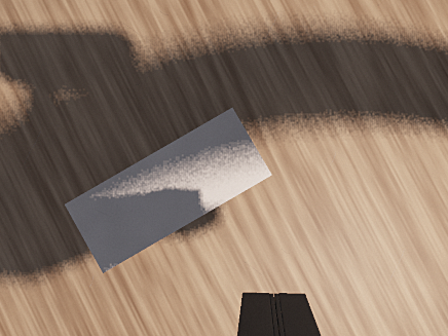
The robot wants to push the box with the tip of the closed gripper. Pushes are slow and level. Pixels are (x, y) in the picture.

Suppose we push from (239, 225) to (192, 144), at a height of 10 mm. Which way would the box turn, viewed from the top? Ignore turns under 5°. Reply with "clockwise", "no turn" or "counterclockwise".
counterclockwise
